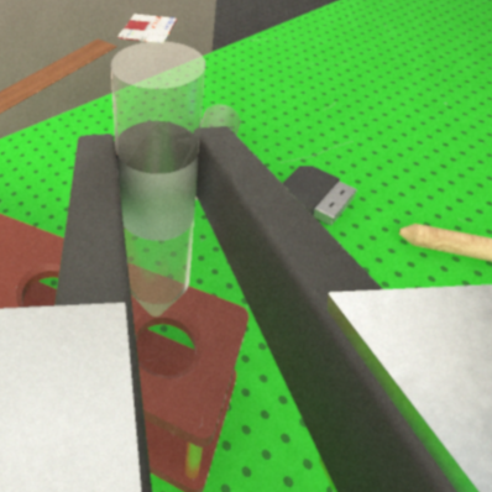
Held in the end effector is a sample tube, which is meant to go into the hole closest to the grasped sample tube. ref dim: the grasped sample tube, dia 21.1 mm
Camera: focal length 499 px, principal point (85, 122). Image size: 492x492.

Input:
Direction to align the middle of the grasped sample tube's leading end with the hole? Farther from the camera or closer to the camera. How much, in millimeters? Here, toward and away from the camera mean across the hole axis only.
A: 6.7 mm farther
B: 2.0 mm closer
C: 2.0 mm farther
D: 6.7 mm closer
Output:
B

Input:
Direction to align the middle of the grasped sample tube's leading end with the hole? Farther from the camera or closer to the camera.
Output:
closer

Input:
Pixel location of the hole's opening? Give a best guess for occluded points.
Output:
(165, 342)

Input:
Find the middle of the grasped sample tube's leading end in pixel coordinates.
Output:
(155, 309)

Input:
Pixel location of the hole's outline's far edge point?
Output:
(165, 314)

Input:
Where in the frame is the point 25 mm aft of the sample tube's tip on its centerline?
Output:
(155, 262)

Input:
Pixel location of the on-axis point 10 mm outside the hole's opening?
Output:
(165, 326)

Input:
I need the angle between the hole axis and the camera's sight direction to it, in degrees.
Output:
30

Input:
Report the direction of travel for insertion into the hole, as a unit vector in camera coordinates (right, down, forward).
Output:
[0.08, 0.80, 0.59]

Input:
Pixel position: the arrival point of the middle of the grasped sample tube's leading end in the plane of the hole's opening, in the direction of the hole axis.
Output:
(154, 335)

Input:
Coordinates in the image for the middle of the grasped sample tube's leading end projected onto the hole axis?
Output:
(166, 315)

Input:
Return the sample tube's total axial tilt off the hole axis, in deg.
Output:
0
